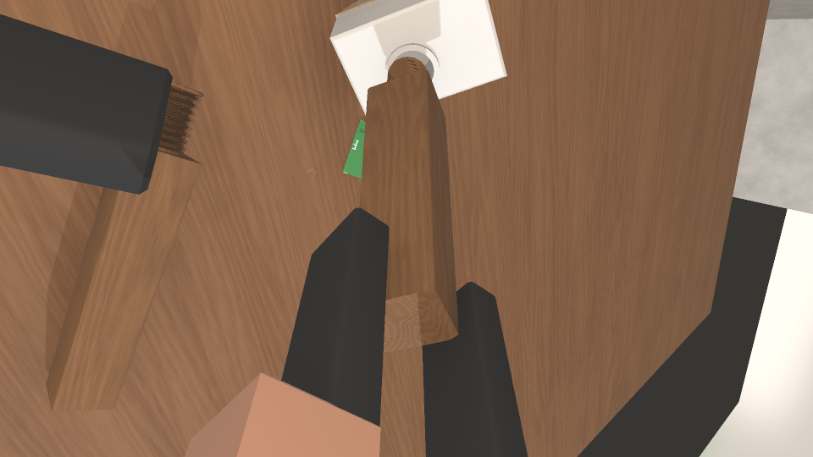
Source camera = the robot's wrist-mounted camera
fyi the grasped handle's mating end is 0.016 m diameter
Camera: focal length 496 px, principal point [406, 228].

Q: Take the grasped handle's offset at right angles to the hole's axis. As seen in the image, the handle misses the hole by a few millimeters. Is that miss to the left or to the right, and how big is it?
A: To the left, 2.0 mm
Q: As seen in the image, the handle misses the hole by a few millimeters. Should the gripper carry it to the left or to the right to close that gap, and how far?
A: To the right, 2.0 mm
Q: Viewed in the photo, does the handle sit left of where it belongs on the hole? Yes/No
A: Yes
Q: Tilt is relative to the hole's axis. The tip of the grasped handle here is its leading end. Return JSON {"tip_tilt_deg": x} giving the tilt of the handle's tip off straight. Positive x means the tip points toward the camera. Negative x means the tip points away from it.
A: {"tip_tilt_deg": 5}
